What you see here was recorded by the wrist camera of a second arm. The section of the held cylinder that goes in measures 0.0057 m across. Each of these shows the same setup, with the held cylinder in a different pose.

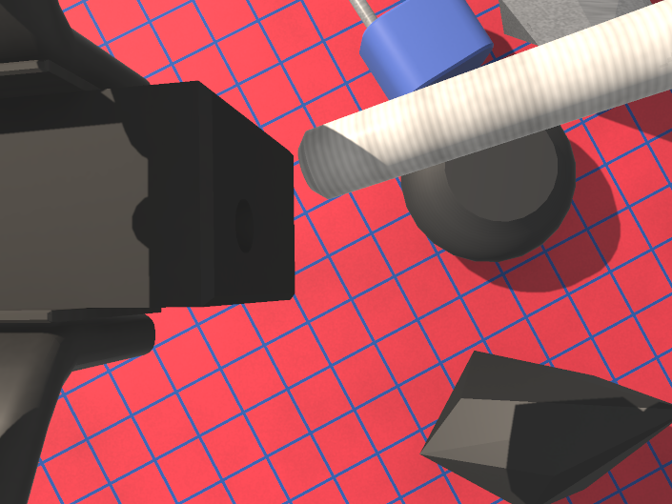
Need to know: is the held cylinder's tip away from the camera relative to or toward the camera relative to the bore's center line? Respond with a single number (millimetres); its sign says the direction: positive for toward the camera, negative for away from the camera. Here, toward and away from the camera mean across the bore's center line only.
16
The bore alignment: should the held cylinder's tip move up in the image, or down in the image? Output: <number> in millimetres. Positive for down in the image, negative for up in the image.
5
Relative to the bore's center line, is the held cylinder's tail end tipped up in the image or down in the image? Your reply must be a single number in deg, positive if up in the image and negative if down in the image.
15
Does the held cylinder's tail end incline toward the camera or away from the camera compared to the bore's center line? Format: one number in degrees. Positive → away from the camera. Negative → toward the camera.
-4
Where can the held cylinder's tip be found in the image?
(308, 168)

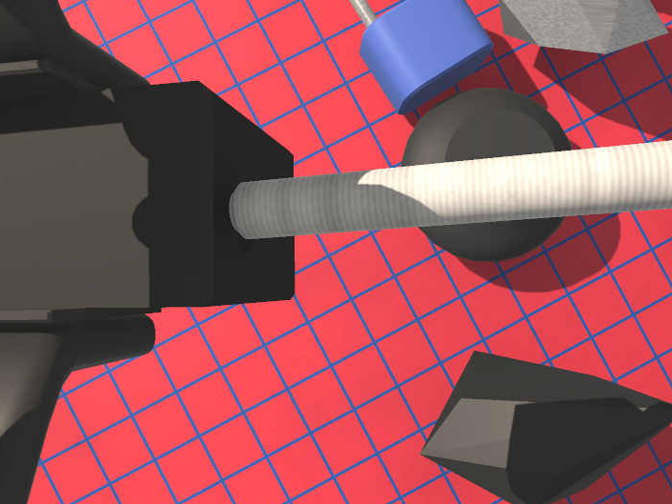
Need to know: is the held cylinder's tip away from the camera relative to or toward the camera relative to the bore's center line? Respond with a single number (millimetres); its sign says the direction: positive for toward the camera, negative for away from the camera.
6
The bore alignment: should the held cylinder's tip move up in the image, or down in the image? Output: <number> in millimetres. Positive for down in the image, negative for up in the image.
2
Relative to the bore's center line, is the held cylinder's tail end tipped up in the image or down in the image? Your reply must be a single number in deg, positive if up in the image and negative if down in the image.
2
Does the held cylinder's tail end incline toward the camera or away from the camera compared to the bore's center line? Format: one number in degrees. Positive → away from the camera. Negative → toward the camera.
-2
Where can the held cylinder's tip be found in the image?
(236, 211)

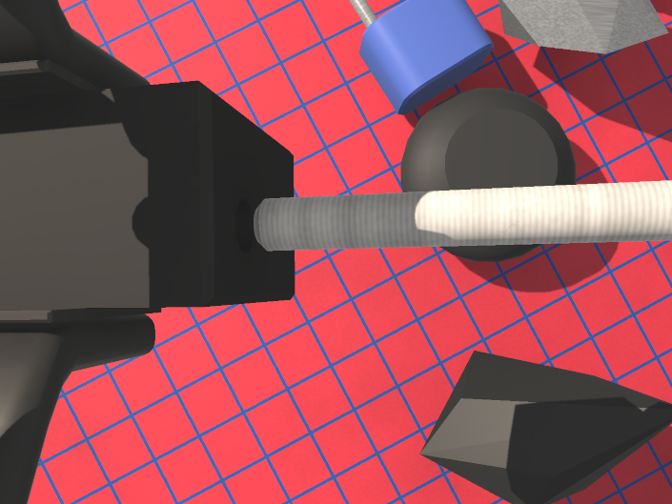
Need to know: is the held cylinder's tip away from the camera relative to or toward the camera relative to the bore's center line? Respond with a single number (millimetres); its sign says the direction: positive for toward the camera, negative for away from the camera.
0
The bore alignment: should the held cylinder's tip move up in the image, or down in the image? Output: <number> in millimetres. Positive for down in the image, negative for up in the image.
0
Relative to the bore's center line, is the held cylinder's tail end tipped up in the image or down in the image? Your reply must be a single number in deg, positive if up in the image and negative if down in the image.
0
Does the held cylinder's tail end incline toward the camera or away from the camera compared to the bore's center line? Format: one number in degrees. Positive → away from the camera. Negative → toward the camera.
0
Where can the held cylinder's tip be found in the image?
(259, 225)

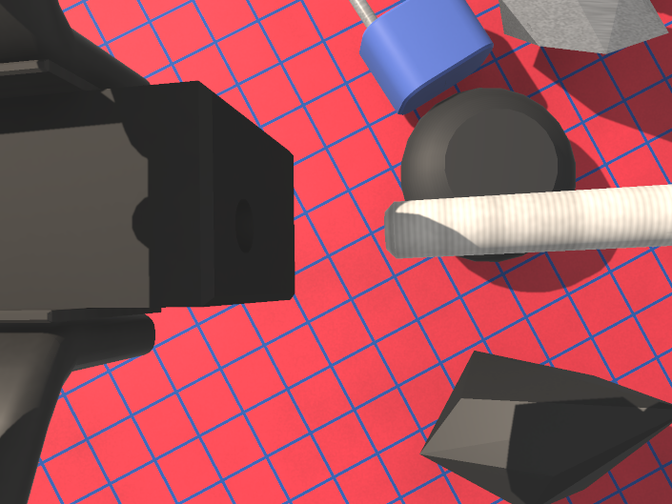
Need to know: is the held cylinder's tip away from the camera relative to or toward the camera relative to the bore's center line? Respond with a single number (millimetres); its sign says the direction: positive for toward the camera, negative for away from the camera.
3
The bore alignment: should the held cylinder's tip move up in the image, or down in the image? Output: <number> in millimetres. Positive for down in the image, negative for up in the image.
-1
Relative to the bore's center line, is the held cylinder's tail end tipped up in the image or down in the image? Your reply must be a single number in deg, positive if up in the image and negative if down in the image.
1
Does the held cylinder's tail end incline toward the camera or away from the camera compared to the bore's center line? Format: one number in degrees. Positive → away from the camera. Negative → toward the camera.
3
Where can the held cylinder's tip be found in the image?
(385, 230)

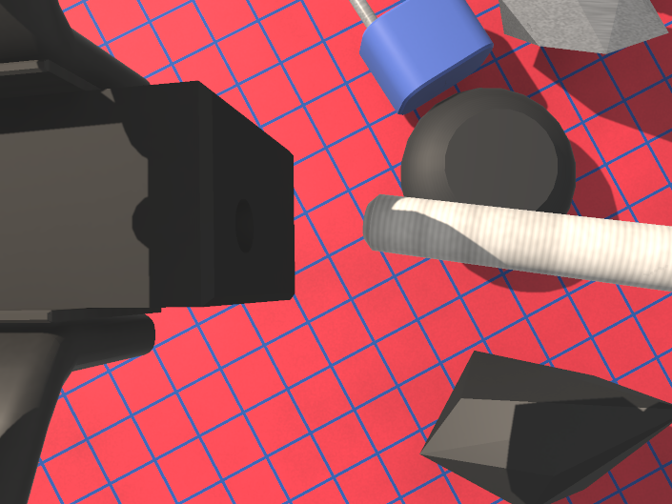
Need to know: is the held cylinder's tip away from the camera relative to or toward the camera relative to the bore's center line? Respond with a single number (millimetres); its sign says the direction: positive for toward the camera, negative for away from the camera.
3
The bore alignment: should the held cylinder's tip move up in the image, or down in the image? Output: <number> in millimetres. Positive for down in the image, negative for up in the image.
0
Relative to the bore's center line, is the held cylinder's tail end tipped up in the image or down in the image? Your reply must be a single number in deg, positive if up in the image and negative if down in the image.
-9
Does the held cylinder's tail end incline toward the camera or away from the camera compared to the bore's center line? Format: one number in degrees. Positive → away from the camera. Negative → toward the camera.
-5
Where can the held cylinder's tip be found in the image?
(367, 221)

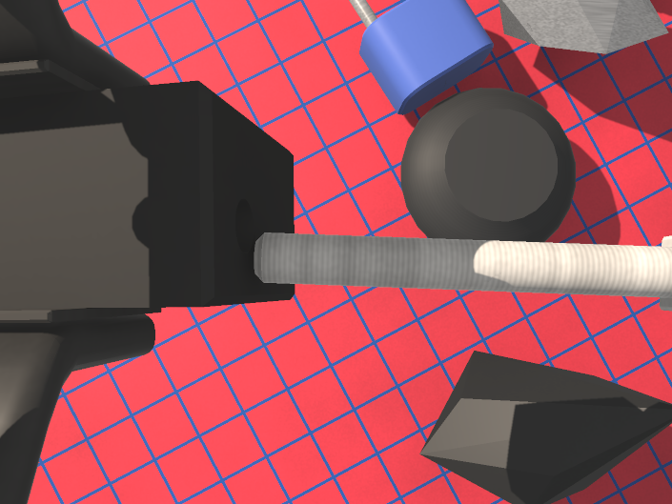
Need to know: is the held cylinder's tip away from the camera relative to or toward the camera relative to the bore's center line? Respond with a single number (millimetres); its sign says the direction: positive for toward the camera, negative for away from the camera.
-2
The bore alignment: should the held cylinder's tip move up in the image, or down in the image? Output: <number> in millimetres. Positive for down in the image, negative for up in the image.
-3
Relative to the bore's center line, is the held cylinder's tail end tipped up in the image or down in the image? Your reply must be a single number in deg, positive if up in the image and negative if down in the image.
-4
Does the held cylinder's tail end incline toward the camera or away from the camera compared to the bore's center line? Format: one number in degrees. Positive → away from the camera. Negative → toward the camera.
11
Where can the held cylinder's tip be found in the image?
(256, 257)

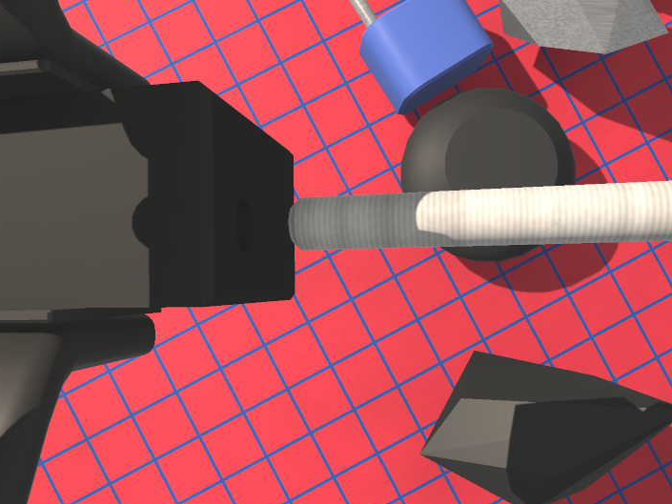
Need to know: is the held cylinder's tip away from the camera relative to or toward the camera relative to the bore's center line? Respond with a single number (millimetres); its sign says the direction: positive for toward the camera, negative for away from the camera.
0
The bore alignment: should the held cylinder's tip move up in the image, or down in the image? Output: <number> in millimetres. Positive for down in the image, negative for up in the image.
0
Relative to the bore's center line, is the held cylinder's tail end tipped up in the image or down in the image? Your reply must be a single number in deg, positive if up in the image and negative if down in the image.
0
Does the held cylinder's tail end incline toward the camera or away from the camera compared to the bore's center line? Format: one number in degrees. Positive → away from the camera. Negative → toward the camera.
0
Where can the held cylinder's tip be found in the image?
(293, 224)

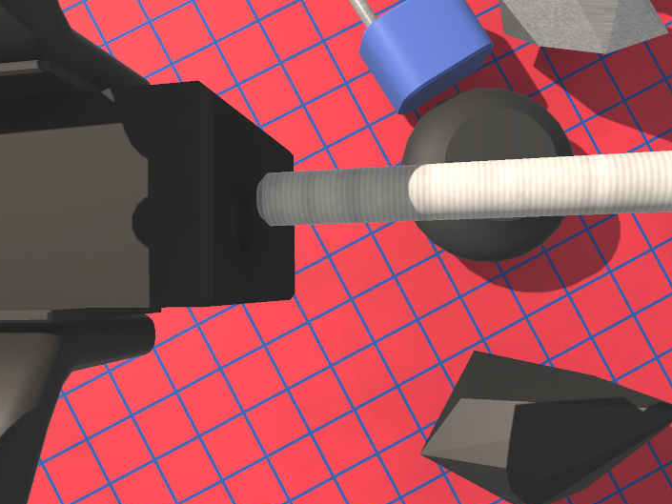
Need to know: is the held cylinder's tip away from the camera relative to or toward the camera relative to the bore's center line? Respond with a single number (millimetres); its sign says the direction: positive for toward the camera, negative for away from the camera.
0
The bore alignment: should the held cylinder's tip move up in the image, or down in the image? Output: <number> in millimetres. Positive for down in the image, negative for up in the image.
3
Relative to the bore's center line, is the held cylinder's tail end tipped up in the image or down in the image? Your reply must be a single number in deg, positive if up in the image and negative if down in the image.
0
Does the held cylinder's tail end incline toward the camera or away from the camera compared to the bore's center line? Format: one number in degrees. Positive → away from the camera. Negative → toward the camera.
0
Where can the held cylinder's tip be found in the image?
(261, 200)
